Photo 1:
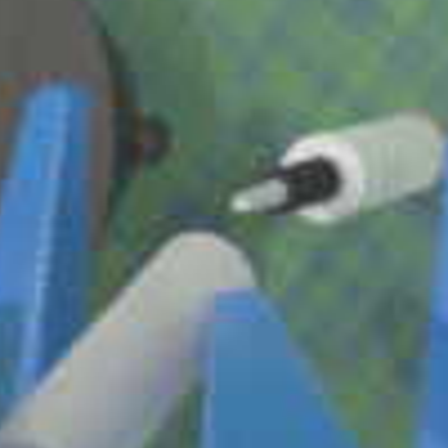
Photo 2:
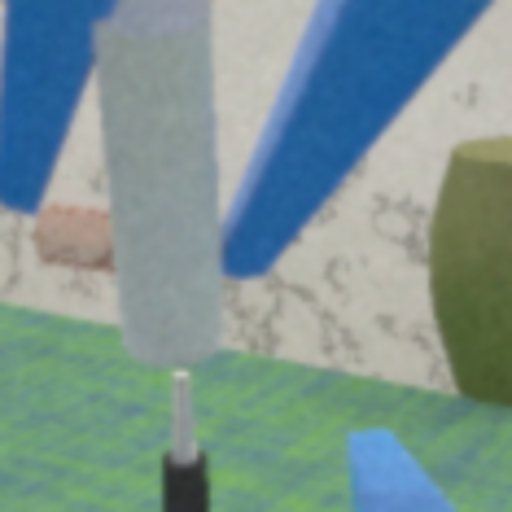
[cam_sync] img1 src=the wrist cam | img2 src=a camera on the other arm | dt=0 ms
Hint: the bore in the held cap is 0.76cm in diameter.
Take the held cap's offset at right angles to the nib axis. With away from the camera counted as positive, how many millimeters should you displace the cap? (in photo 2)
7.3 mm
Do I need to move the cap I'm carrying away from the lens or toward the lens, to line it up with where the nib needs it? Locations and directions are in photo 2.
I need to move it away from the lens.
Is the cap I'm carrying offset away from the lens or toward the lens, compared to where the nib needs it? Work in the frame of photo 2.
It's offset toward the lens.
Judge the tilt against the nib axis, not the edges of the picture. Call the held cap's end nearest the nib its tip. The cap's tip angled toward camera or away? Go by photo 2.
away
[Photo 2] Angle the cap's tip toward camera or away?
toward
